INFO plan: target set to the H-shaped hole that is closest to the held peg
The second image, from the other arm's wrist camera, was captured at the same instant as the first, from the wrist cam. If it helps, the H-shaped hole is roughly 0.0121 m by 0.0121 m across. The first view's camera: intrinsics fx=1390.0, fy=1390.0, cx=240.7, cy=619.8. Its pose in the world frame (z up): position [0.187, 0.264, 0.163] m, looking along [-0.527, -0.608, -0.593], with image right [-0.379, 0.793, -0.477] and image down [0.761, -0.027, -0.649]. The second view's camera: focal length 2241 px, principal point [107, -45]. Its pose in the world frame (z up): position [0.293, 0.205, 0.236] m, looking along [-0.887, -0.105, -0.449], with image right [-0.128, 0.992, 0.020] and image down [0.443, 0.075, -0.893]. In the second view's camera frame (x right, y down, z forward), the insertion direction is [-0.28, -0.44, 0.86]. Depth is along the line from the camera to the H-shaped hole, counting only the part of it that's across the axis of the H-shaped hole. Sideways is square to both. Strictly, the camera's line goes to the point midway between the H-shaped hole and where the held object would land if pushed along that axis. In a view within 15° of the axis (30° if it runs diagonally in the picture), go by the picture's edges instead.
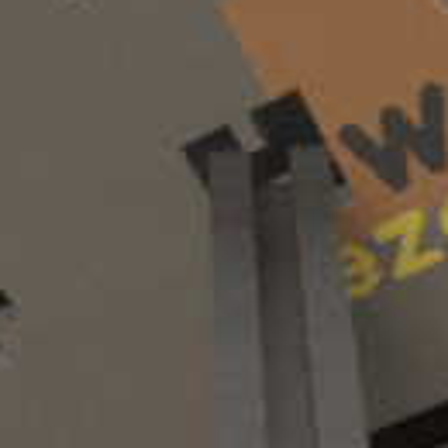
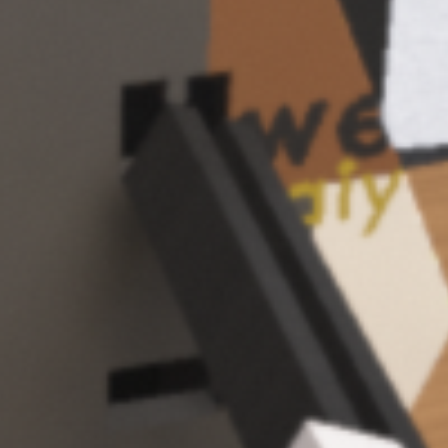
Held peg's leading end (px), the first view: [270, 198]
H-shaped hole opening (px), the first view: [269, 176]
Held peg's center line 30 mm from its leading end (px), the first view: [287, 416]
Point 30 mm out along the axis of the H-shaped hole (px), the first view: [262, 352]
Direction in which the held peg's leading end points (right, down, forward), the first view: [-0.03, -0.76, 0.65]
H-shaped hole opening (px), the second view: [175, 128]
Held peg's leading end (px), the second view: [184, 149]
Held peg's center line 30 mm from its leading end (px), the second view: [280, 341]
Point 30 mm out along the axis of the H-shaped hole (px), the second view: [270, 285]
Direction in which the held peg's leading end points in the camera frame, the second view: [-0.28, -0.54, 0.79]
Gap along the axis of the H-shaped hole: 3.6 mm
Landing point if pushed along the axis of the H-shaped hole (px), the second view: [174, 132]
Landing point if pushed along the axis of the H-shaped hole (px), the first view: [271, 180]

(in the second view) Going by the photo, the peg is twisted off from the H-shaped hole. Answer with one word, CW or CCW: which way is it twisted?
CW

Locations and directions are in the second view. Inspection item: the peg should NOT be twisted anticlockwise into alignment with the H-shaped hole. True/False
False

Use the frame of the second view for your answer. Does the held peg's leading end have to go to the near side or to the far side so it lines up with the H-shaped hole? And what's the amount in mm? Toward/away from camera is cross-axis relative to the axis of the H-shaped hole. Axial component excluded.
Near side, 0.4 mm

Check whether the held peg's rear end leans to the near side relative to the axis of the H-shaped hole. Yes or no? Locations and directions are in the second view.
No

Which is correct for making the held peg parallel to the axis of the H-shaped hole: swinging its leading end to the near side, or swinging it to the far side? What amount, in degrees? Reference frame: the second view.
Far side, 6 deg

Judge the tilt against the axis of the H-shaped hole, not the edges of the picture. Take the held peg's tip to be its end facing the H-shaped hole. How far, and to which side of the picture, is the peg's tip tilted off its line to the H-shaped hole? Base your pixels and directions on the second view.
3° to the right
